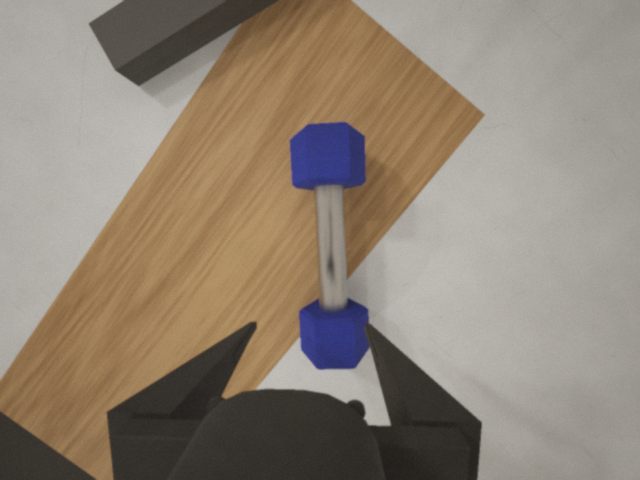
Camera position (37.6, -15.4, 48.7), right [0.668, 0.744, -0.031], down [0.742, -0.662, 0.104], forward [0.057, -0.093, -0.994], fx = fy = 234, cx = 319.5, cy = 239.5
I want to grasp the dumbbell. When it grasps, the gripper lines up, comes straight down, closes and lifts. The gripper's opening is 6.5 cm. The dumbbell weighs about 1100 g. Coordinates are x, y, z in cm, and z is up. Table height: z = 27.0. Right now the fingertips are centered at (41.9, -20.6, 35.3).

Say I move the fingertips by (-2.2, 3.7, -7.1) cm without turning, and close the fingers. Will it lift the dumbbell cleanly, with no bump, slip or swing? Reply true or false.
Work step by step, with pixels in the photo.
Open fingertips: (293, 244) and (367, 244)
Their height above the table: 1.1 cm
Way in: clear.
The fingers overlap it by 2.6 cm from their tips.
Width at the pads: 2.3 cm
Once gripped, the pads press on it head-on.
Weight: about 1100 g
Center of mass: (331, 248), 0.2 cm horizontally from the middle of where it's gripped
The pads can hold that.
Answer: true
